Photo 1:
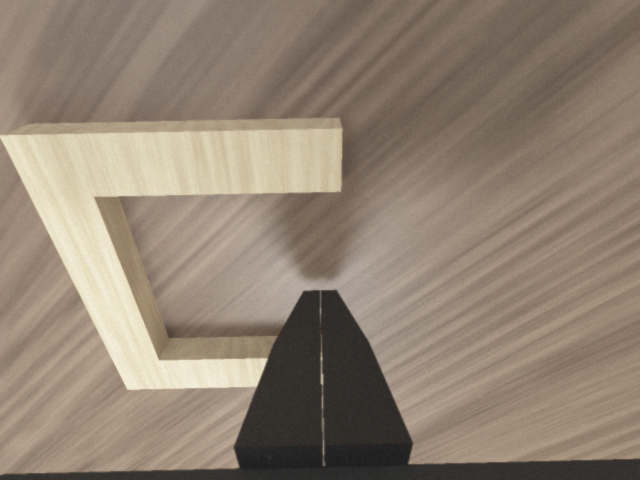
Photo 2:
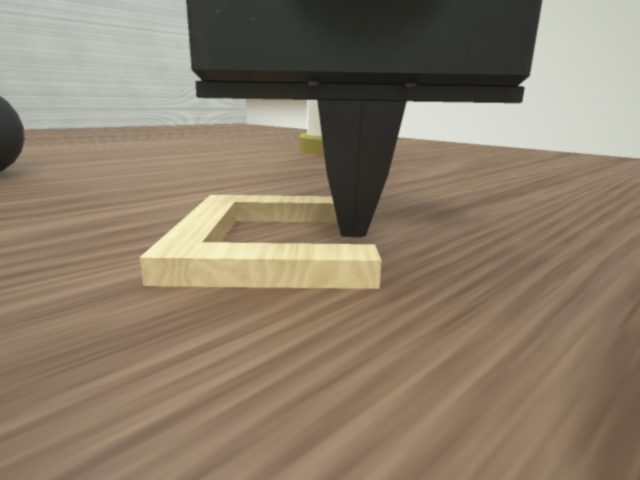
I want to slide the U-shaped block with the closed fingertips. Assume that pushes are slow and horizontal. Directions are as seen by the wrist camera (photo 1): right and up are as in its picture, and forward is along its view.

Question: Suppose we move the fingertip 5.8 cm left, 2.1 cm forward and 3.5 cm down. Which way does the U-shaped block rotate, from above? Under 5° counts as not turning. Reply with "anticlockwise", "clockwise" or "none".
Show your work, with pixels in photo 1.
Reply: The push goes from (320, 295) to (168, 377).
In photo 1, it goes mostly left.
The center of mass is at (184, 280).
The push's line passes below the center of mass.
Pushing left, below the center of mass, turns it clockwise.
Answer: clockwise

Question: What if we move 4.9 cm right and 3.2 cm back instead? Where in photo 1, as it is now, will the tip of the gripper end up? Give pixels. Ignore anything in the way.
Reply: (530, 316)
